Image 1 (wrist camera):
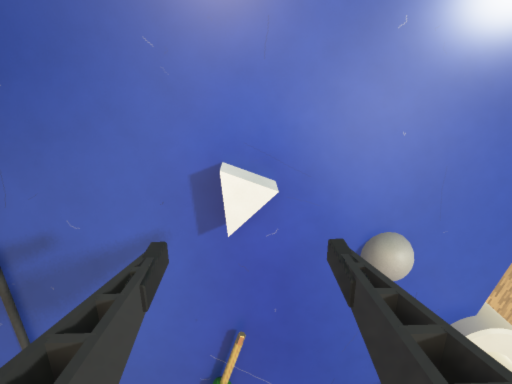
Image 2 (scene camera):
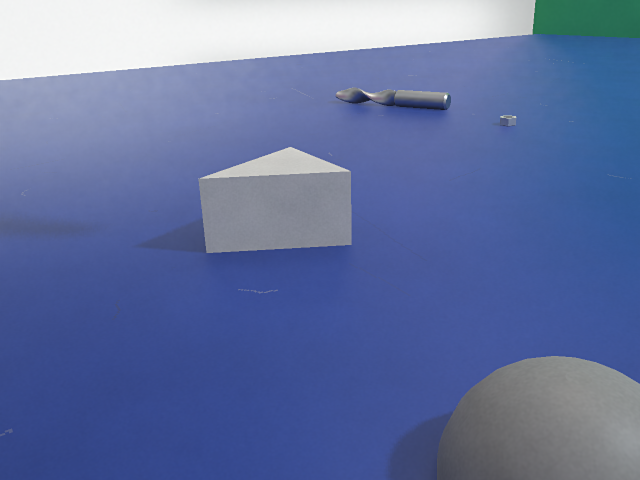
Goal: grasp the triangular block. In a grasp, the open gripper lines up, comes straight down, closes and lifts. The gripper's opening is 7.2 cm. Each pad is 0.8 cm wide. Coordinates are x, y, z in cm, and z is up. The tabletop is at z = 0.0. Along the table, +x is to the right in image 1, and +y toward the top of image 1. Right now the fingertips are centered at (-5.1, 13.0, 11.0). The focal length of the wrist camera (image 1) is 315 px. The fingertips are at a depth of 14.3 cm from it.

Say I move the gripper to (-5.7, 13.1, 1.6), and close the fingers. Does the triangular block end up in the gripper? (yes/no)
yes

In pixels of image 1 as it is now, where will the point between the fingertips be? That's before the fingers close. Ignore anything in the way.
(240, 187)

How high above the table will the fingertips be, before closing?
1.6 cm

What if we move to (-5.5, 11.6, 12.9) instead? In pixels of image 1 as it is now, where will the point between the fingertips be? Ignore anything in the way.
(240, 304)

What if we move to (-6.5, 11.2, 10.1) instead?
(221, 274)

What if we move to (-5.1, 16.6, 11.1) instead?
(247, 175)

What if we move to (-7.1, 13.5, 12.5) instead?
(200, 259)

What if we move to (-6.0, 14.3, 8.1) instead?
(231, 203)

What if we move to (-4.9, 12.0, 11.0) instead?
(252, 270)

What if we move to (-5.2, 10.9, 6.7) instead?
(247, 246)

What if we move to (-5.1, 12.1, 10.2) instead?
(248, 259)
